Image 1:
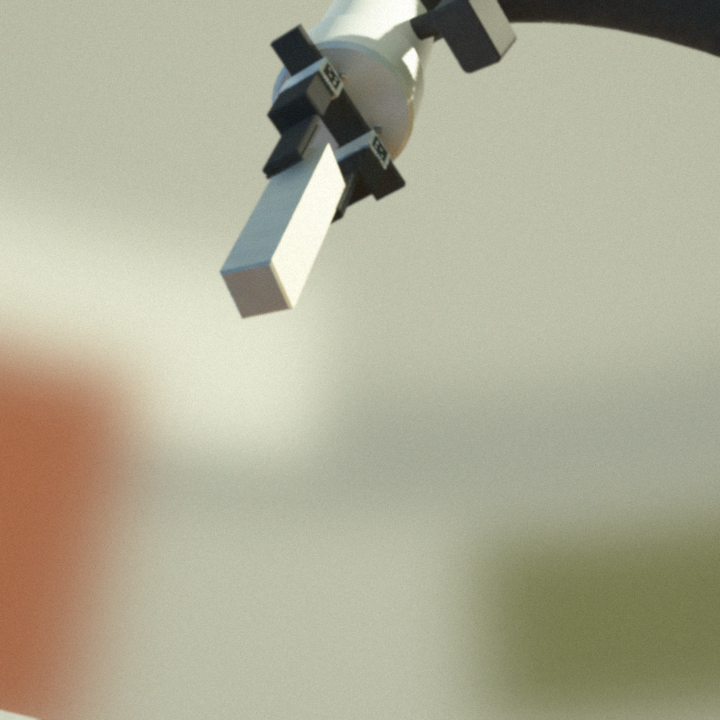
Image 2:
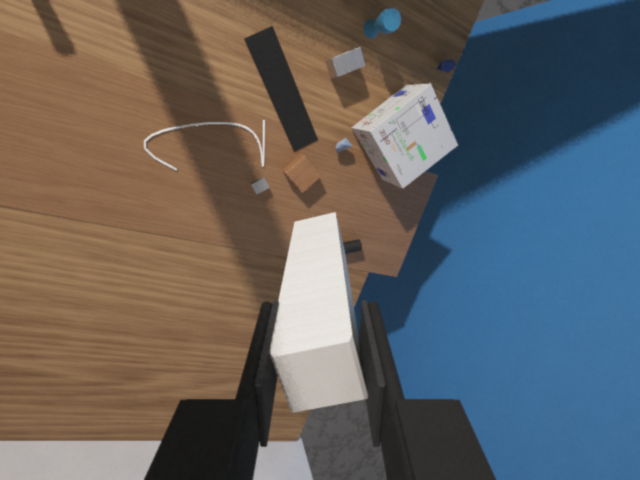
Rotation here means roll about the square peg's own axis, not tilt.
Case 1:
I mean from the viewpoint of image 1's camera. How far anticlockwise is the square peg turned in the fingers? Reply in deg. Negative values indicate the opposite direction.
-14
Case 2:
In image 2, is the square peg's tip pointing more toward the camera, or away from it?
away
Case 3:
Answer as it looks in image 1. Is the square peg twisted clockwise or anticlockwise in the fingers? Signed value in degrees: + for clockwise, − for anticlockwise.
14
